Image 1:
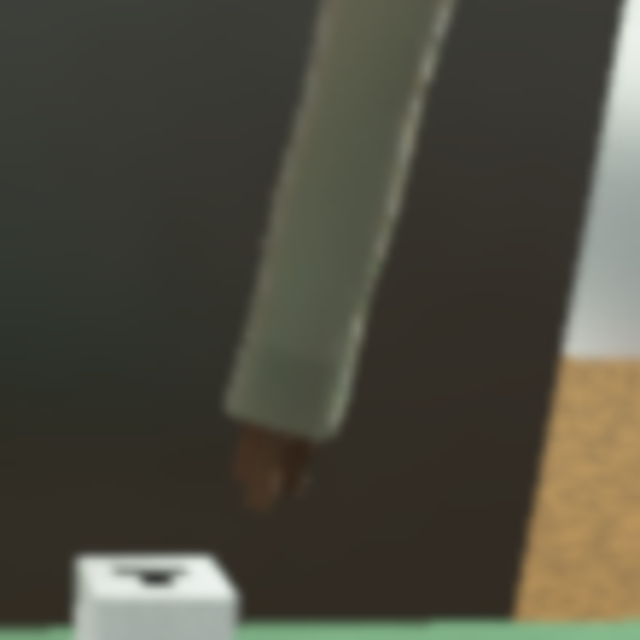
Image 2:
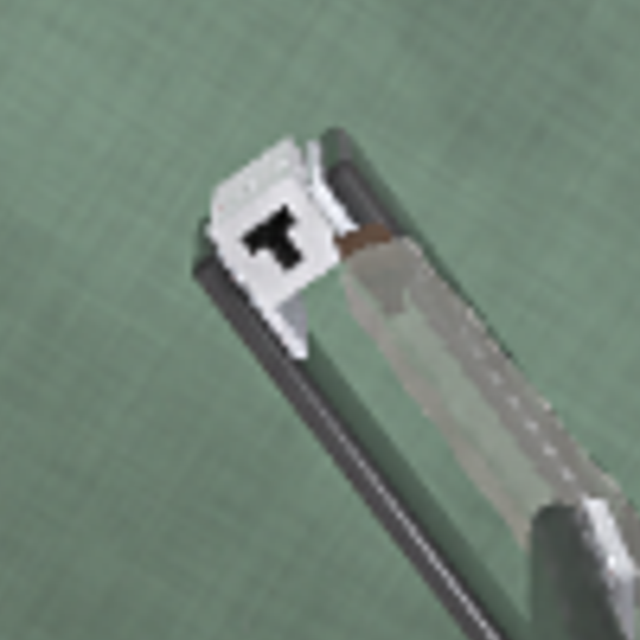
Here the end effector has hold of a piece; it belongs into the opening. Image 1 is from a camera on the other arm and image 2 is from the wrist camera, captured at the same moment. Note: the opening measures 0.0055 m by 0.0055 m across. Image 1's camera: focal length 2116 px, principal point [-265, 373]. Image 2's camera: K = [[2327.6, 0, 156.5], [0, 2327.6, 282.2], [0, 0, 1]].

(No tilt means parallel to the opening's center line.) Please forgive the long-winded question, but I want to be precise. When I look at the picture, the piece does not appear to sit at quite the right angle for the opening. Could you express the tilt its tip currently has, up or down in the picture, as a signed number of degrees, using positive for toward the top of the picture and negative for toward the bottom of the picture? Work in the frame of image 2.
+10°
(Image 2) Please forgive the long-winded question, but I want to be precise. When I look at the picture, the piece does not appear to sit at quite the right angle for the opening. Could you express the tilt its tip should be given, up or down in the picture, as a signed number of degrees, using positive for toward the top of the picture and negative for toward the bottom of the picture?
-10°
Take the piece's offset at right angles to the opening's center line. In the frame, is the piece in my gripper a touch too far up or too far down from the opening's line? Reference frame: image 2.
up
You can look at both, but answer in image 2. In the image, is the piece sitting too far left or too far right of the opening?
Right
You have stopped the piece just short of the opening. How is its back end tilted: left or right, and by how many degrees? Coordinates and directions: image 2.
Right, 16°
